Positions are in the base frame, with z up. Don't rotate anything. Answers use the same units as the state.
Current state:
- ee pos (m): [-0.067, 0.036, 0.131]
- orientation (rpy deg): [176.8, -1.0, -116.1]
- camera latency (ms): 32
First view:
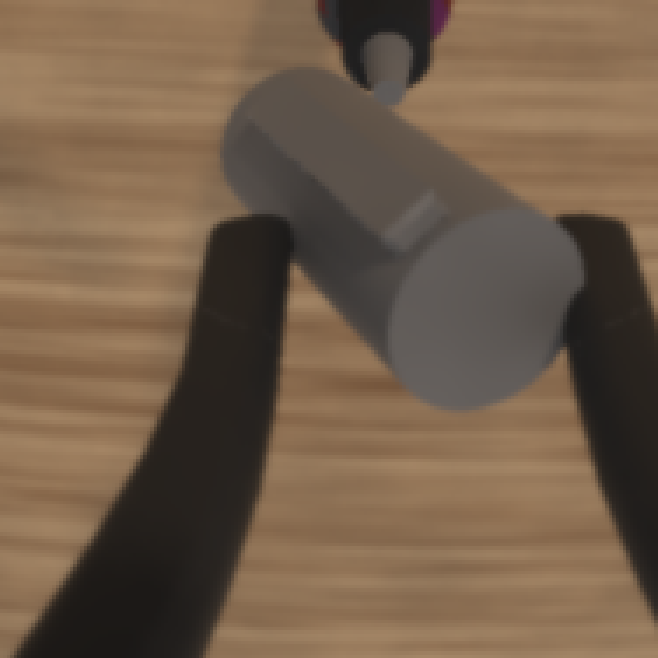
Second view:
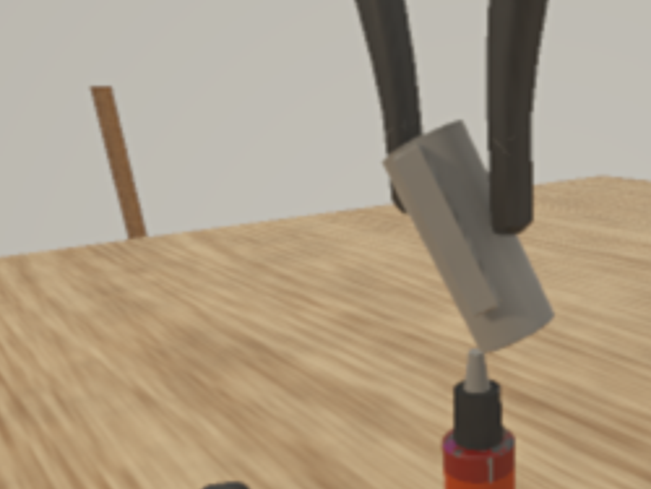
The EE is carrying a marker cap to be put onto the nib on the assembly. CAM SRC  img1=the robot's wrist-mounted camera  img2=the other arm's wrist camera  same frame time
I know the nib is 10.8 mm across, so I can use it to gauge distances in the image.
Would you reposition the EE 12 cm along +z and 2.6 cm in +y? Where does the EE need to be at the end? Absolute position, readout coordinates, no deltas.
[-0.067, 0.062, 0.251]
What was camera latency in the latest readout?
32 ms
